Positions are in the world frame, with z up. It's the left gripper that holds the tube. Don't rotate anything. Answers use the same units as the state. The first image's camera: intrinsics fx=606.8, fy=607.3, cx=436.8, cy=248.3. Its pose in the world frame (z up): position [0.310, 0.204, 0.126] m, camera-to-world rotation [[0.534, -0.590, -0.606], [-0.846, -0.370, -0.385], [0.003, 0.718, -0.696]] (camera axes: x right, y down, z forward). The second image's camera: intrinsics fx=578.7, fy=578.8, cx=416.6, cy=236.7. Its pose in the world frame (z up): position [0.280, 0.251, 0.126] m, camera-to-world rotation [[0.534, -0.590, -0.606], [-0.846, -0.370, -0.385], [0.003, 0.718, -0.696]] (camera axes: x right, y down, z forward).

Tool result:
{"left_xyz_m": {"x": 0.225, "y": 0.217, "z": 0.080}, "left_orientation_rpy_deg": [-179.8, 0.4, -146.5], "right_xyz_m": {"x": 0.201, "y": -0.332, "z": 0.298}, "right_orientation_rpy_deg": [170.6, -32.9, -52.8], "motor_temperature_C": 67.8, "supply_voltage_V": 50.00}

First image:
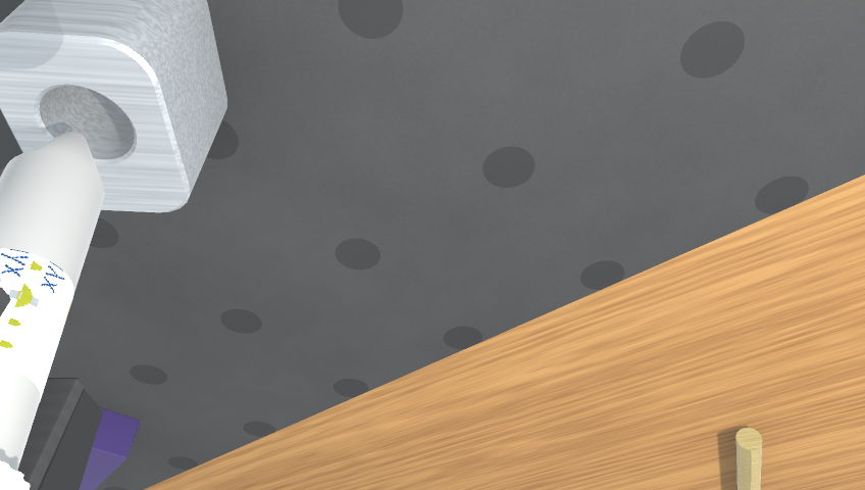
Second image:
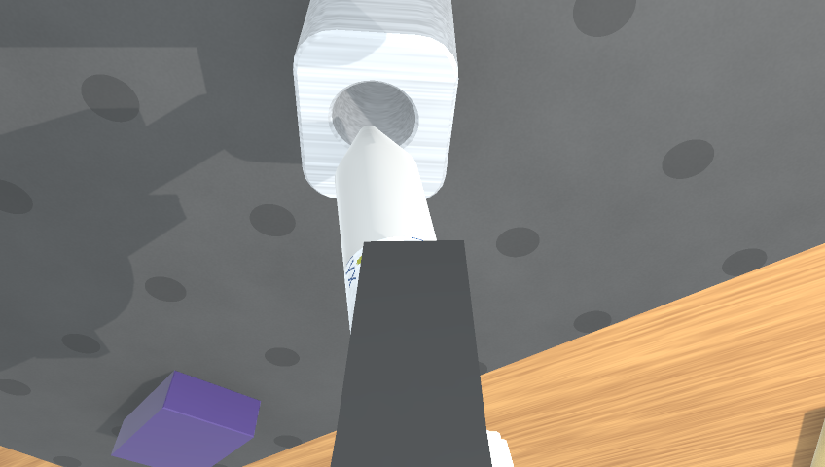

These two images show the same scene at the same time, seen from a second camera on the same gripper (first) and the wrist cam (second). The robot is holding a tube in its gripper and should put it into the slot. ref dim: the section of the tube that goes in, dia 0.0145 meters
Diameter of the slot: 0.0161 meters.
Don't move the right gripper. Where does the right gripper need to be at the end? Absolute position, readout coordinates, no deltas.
{"x": 0.201, "y": -0.332, "z": 0.298}
